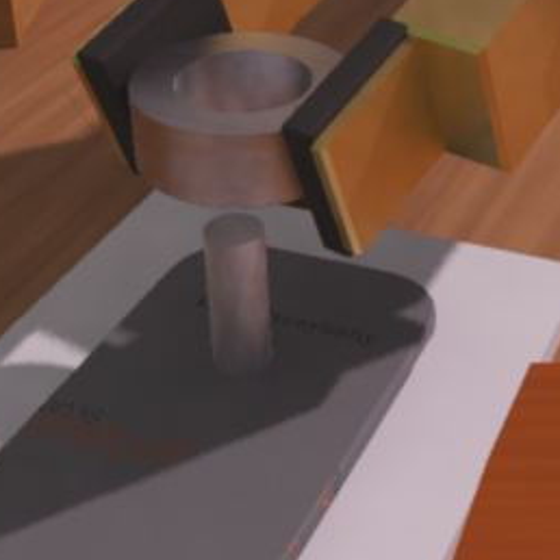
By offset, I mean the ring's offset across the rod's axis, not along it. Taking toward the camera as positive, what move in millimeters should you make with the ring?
3.2 mm
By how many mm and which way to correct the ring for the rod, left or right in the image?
2.9 mm left
